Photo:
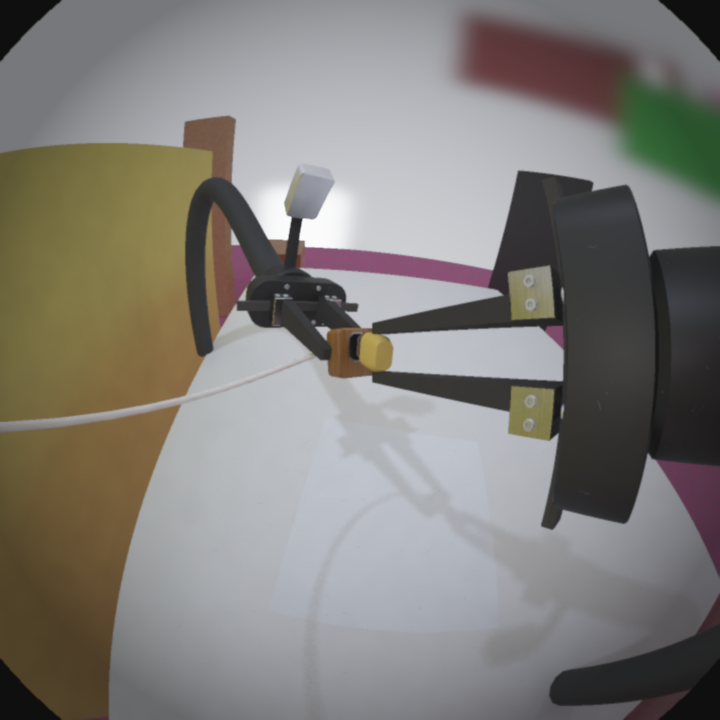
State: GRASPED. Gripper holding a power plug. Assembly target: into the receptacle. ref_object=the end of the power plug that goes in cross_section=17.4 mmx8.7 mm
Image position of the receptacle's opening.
[355, 347]

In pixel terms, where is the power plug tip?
[363, 346]

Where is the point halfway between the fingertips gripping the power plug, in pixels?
[377, 352]

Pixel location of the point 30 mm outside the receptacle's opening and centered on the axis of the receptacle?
[382, 346]

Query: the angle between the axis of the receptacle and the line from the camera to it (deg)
31°

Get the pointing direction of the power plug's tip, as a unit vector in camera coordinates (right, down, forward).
[-0.33, -0.20, 0.92]

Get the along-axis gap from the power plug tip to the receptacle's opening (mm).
5.6 mm

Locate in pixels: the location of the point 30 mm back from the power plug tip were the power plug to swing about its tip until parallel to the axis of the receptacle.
[391, 345]

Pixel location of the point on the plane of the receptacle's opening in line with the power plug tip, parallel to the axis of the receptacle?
[358, 346]

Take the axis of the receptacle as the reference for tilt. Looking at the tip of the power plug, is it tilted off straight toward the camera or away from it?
Away

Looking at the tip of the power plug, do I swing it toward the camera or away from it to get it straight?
Toward

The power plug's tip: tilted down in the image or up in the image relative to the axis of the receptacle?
Up

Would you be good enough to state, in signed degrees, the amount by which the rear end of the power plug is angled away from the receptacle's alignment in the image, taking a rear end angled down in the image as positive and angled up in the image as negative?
+10°

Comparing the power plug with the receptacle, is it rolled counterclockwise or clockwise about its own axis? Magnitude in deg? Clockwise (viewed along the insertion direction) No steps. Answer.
Clockwise, 3°
